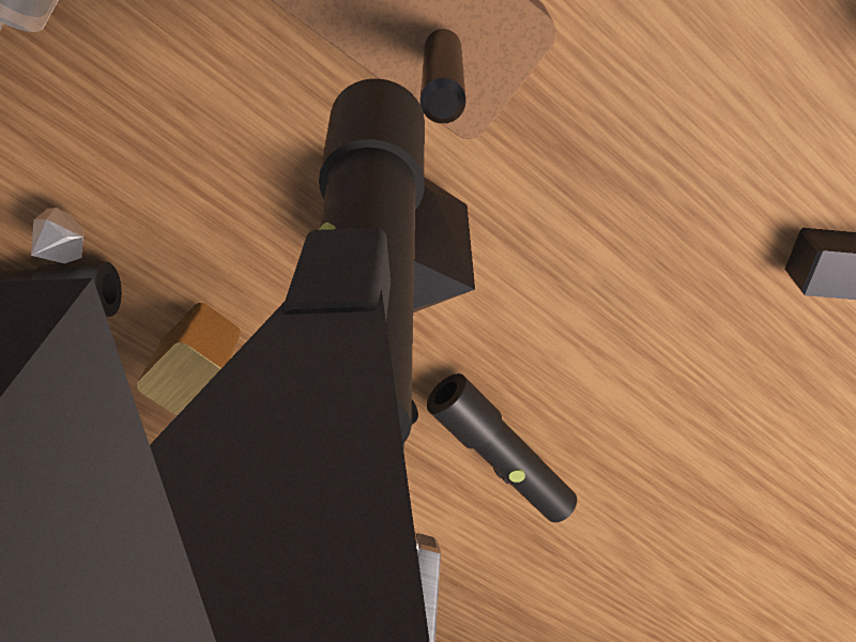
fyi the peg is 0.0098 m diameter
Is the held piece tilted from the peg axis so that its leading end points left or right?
left

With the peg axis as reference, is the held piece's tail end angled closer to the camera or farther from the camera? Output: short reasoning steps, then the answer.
If it were straight, the held piece would be seen about 19° from end-on
It's seen about 30° from end-on
Its tail end leans 30 - 19 = 11° farther from the camera, so its leading end points closer to the camera
Answer: farther

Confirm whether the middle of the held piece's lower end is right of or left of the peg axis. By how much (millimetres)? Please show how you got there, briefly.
Leading end at (377, 121), peg at (442, 103)
Gap along the axis ≈ 10.6 mm
Pushed straight on, it lands at (381, 105)
Its miss has a component of 61.2 px left
Scale that way ≈ 4.76 px/mm
Offset = 61.2 / 4.76 = 12.9 mm
Answer: 12.9 mm left

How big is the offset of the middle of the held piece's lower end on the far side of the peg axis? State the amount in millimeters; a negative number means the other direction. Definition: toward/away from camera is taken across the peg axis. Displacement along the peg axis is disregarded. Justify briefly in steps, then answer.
Leading end at (377, 121), peg at (442, 103)
Gap along the axis ≈ 10.6 mm
Pushed straight on, it lands at (381, 105)
Its miss has a component of 9.7 px farther from the camera
Scale that way ≈ 4.71 px/mm
Offset = 9.7 / 4.71 = 2.1 mm
Answer: 2.1
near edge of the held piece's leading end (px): (381, 78)
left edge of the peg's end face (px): (427, 101)
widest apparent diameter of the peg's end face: 31 px
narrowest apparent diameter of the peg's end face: 31 px
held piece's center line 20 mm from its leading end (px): (372, 179)
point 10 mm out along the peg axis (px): (442, 118)
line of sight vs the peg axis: 17°
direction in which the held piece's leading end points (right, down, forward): [0.00, -0.70, 0.71]
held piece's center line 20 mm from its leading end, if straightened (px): (369, 158)
